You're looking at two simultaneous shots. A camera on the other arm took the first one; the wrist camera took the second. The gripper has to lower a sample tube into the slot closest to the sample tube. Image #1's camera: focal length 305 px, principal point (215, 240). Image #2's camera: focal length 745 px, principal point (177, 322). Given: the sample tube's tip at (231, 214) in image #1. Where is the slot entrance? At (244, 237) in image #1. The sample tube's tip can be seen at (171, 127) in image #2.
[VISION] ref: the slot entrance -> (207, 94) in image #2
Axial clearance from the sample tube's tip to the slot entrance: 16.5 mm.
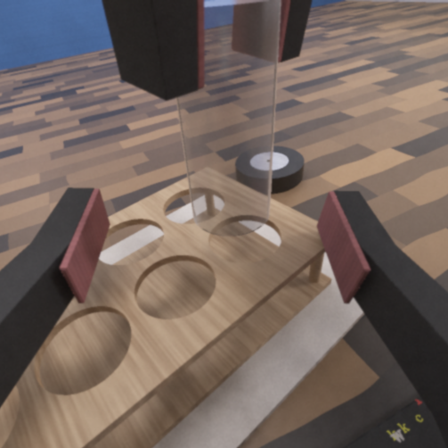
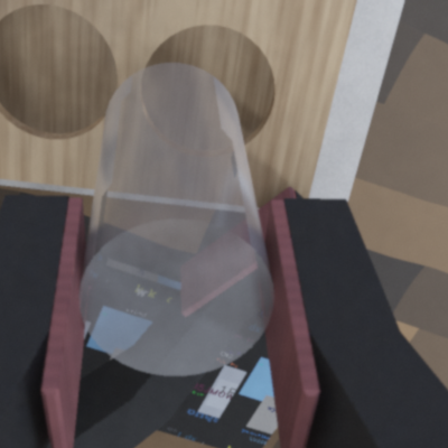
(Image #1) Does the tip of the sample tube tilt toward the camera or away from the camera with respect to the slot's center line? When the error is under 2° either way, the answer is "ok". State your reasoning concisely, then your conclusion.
Tip at (231, 214)
50 mm back along its center line: (223, 52)
If it were straight, that would be at (216, 54)
The difference has a component of 1.1 px away from the camera
At about 0.83 px/mm, that's 1.1 / 0.83 = 1.3 mm
Its rear end leans asin(1.3 / 50) = 1° that way, so its tip points toward the camera
Answer: ok
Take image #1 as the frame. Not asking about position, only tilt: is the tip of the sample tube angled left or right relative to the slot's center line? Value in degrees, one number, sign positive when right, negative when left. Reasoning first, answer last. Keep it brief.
Tip at (231, 214)
50 mm back along its center line: (223, 52)
If it were straight, that would be at (216, 54)
The difference has a component of 7.3 px right
At about 3.98 px/mm, that's 7.3 / 3.98 = 1.8 mm
Its rear end leans asin(1.8 / 50) = 2° that way, so its tip points left
Answer: -2
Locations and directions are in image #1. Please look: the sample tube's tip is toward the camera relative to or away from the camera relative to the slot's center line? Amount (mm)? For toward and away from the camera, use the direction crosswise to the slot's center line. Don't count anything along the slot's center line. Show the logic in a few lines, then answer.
Image #1: tip at (231, 214), slot at (244, 237)
Image #2: tip at (171, 127), slot at (207, 94)
Let g be the gap along the axis, d the offset away from image #1's camera, and s the offset to the right in image #1
s ≈ -4.4 mm
In image #1 it looks 8.4 mm out along the axis: 0.75 g + 0.66 d + 0.02 s = 8.4
In image #2 it looks 6.3 mm out along the axis: 0.35 g - 0.61 d + 0.71 s = 6.3
Solving: g = 16.6 mm, d = -6.0 mm
Answer: Toward, 6.0 mm
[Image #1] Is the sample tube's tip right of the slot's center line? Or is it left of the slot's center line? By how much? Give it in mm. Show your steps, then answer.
Tip at (231, 214), slot at (244, 237)
Gap along the axis ≈ 16.5 mm
Pushed straight in, it lands at (234, 247)
Its miss has a component of 11.0 px left
Scale that way ≈ 2.5 px/mm
Offset = 11.0 / 2.5 = 4.4 mm
Answer: Left, 4.4 mm
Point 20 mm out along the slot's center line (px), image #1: (241, 195)
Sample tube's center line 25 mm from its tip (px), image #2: (173, 185)
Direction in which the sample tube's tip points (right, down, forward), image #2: [-0.02, -0.62, 0.79]
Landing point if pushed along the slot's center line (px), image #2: (174, 97)
